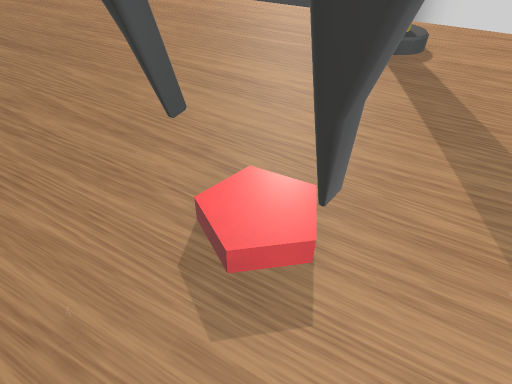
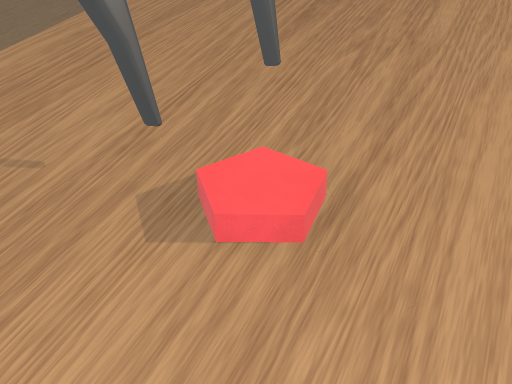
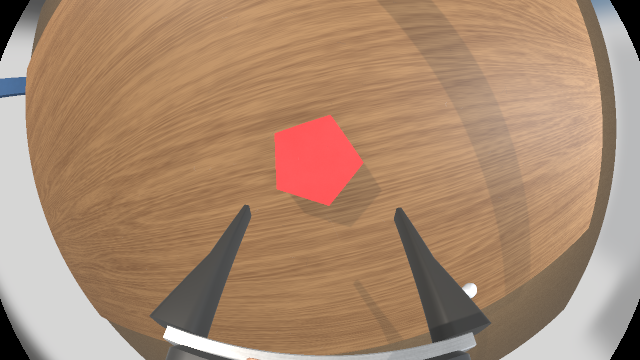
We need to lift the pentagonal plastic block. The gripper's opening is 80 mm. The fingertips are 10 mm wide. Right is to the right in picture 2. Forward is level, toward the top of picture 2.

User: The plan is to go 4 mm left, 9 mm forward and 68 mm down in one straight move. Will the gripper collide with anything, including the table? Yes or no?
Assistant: Yes
